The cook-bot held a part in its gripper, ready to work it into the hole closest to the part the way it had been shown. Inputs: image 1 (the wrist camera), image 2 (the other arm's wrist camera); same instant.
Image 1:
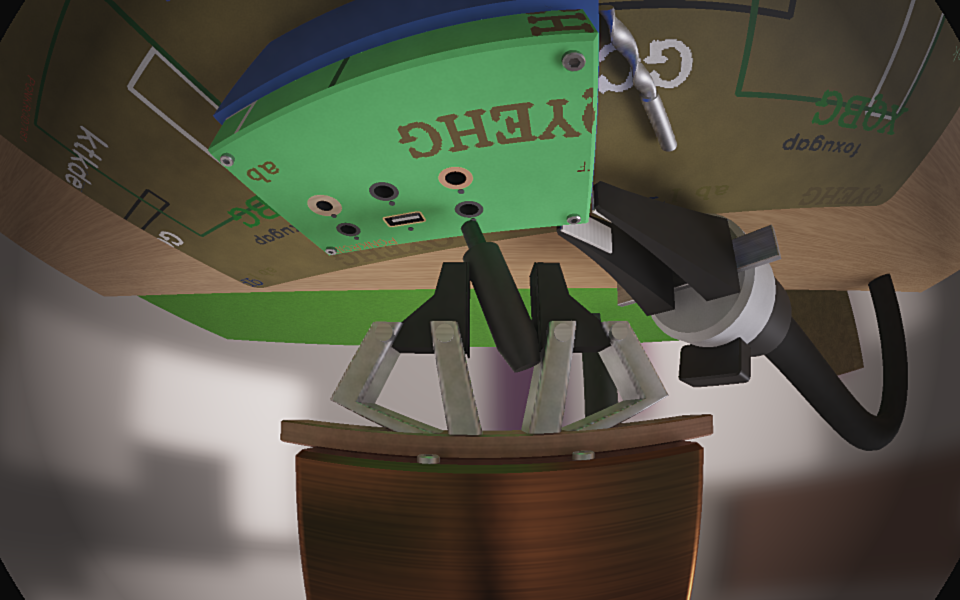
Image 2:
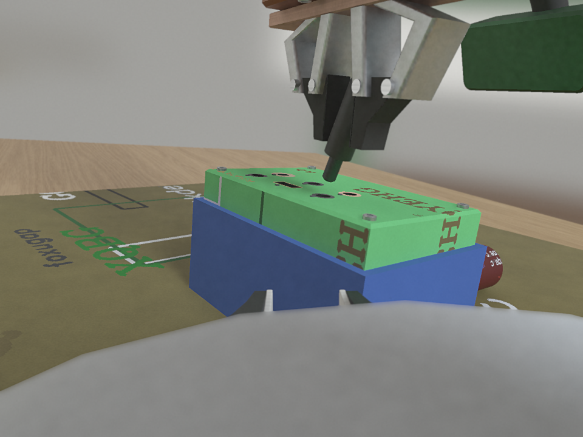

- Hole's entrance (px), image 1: (469, 209)
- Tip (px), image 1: (468, 224)
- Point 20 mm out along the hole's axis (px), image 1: (468, 266)
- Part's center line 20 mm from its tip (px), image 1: (492, 280)
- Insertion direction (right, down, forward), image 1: [0.00, -0.94, 0.35]
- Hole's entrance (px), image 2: (323, 195)
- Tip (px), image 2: (328, 179)
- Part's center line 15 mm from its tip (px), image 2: (341, 145)
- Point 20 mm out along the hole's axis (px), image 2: (329, 144)
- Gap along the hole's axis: 6.5 mm
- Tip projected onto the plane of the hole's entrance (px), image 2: (326, 195)
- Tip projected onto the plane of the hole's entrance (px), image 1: (468, 206)
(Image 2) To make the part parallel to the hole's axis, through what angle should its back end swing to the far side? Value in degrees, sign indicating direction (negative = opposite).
+15
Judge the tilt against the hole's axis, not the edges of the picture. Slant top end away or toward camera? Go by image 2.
away
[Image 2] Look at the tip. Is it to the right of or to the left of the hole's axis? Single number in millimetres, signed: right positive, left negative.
+1.1
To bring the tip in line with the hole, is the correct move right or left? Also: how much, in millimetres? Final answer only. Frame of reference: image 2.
Left, 1.1 mm
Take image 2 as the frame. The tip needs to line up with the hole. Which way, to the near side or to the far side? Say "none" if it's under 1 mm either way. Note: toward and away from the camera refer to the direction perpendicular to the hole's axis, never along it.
none
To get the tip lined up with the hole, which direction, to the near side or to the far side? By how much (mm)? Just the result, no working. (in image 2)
Near side, 0.7 mm
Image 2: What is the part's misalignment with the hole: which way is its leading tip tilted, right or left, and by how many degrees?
Left, 13 degrees
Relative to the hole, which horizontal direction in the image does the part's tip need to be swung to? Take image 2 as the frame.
Right
